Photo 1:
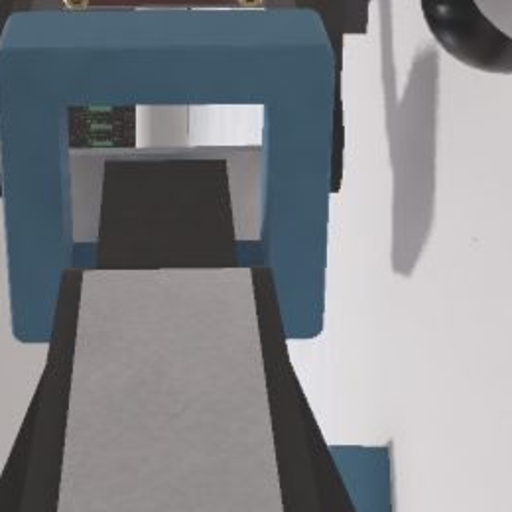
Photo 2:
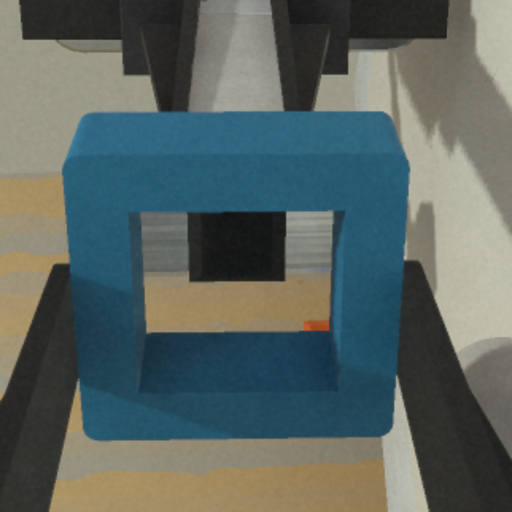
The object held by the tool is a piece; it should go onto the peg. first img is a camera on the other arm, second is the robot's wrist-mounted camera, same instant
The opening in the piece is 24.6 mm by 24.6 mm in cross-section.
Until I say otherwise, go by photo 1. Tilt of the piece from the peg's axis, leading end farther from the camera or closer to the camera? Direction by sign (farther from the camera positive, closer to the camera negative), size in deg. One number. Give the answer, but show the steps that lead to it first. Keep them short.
Leading end at (166,202)
10 mm back along its center line: (166,168)
If it were straight, that would be at (166,168)
The difference has a component of 0.0 px closer to the camera
At about 7.29 px/mm, that's 0.0 / 7.29 = 0.0 mm
Its tail end leans asin(0.0 / 10) = 0° that way
Answer: 0
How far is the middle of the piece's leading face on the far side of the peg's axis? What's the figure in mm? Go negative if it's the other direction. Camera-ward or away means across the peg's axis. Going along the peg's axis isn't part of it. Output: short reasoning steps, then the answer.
Leading end at (166,202), peg at (166,207)
Gap along the axis ≈ 5.3 mm
Pushed straight on, it lands at (166,222)
Its miss has a component of 15.0 px farther from the camera
Scale that way ≈ 7.86 px/mm
Offset = 15.0 / 7.86 = 1.9 mm
Answer: +1.9
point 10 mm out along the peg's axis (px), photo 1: (165,171)
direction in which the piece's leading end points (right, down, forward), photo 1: [0.03, 0.41, -0.91]
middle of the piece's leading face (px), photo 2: (237,250)
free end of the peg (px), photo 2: (236,245)
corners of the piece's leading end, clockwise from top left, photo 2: (77,111), (393,110), (378,373), (97,377)
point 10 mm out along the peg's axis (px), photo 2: (237,281)
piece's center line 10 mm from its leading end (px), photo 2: (237,289)
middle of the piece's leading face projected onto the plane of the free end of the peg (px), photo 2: (237,232)
